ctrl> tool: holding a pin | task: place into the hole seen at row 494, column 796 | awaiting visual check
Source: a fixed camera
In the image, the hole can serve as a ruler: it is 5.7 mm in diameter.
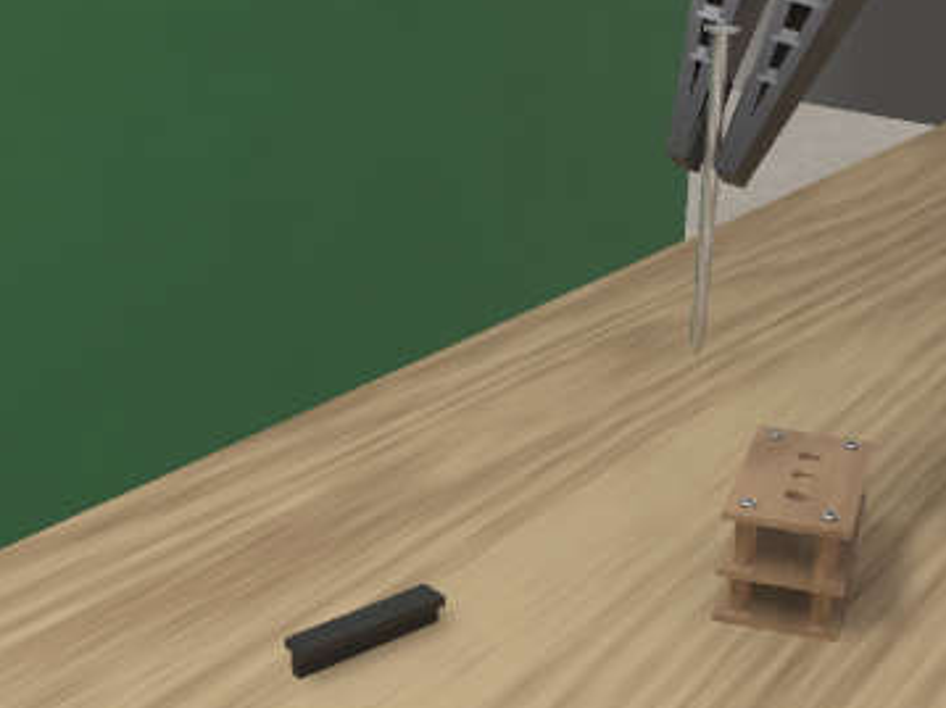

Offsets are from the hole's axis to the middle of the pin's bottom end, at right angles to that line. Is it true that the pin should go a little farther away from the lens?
No

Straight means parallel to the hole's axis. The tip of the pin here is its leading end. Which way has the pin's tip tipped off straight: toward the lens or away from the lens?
Toward the lens, by 2°.

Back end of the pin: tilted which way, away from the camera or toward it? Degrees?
Away from the camera, 2°

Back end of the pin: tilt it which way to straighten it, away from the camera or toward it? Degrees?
Toward the camera, 2°

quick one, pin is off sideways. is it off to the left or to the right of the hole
to the left
